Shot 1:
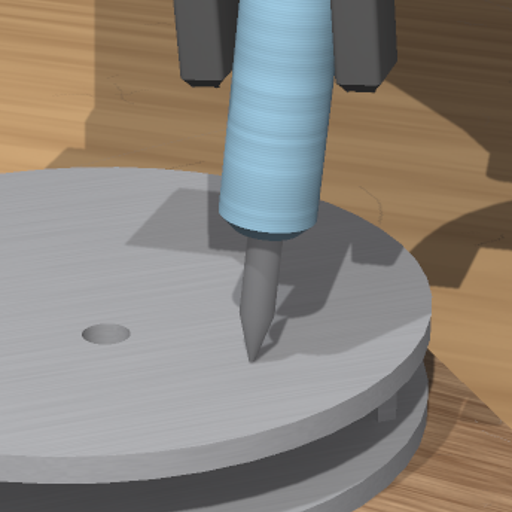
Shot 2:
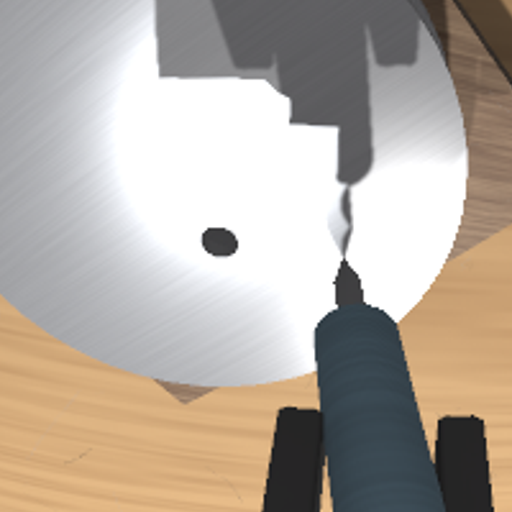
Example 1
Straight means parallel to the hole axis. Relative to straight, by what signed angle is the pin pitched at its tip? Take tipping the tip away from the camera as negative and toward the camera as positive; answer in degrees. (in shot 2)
-3°
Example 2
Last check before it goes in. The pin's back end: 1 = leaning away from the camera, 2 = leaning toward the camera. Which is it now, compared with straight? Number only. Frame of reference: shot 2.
2
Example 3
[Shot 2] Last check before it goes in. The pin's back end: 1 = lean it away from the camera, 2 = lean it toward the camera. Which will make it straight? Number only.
1
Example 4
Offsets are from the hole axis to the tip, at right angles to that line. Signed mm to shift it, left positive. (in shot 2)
23.3 mm
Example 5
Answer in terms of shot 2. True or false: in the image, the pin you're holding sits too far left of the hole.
False
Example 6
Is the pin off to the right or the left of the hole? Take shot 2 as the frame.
It's off to the right.
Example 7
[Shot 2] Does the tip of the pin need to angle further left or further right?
Further right
